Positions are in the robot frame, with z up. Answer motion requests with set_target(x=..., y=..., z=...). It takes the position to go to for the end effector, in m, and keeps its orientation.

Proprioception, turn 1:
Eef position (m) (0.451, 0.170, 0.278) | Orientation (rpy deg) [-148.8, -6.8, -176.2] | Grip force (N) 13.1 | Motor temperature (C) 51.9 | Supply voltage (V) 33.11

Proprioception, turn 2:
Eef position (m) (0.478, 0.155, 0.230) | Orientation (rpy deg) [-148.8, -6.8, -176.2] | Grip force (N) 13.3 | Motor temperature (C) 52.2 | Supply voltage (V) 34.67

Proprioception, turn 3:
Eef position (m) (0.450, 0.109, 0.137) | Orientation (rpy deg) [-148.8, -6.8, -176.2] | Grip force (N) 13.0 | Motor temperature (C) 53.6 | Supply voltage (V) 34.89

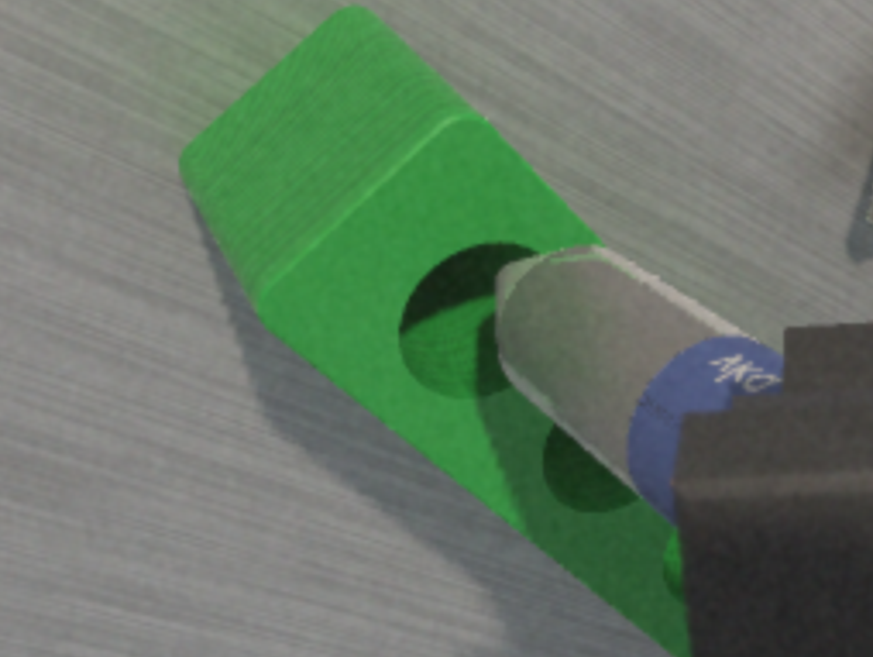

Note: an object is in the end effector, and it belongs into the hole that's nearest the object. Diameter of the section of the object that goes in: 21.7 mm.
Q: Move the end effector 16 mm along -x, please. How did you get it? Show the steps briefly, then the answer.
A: Now at (0.450, 0.109, 0.137)
Move by (-0.016, 0.000, 0.000)
x: 0.450 - 0.016 = 0.434
y: 0.109 + 0.000 = 0.109
z: 0.137 + 0.000 = 0.137
Final answer: set_target(x=0.434, y=0.109, z=0.137)
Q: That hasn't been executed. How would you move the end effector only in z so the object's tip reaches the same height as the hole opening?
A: set_target(x=0.450, y=0.109, z=0.135)
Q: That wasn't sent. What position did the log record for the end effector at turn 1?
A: (0.451, 0.170, 0.278)
